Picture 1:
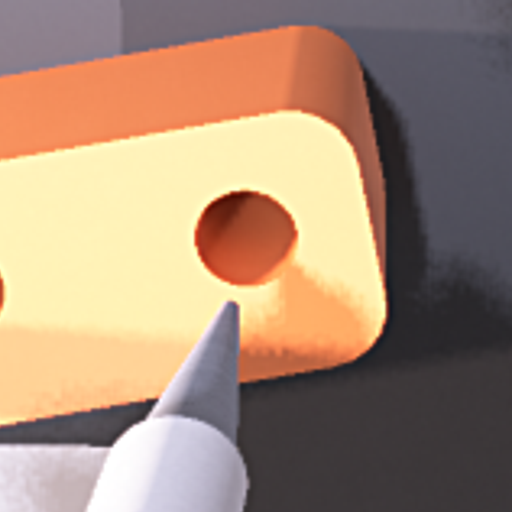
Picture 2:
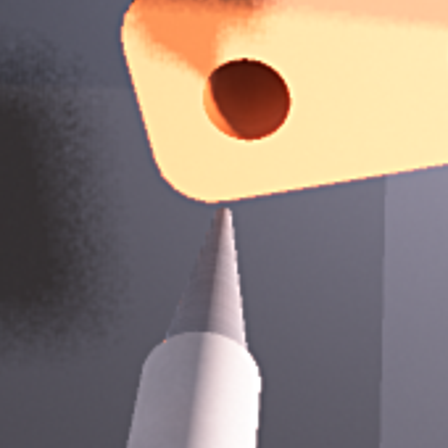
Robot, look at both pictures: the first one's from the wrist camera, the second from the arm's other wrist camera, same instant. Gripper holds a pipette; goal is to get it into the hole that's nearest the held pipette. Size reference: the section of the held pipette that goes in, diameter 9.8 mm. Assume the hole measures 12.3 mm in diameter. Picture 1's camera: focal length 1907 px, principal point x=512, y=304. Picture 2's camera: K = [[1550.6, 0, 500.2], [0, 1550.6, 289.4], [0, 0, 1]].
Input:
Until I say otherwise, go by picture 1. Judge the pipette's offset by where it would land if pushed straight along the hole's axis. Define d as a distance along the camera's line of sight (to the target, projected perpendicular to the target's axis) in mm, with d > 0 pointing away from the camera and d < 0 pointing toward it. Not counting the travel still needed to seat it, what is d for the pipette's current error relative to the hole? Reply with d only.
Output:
-3

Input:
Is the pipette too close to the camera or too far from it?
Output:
Too close

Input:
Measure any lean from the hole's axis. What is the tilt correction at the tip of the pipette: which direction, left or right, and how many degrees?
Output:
Left, 2°
